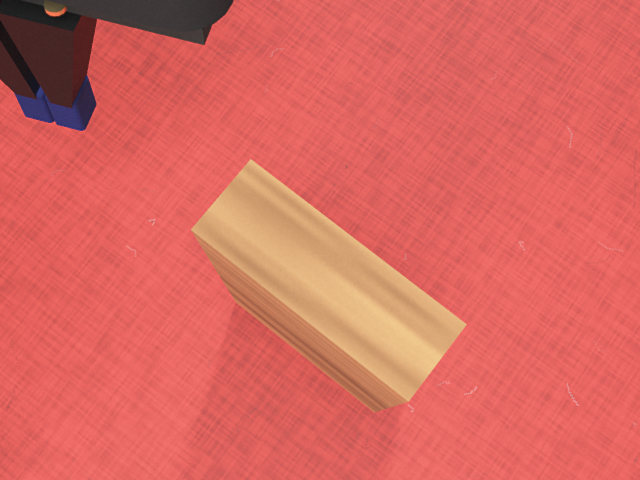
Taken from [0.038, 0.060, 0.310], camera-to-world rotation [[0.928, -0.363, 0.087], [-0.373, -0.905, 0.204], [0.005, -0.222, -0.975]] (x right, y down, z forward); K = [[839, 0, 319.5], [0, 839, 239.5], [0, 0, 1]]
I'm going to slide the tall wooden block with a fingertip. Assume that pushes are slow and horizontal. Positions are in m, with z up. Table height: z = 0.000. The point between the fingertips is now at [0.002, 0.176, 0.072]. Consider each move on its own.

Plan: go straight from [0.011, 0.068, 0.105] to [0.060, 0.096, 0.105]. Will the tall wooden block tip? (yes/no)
yes

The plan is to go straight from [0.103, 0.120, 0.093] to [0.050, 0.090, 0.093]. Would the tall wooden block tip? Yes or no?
Yes

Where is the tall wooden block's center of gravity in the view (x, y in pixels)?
[324, 310]
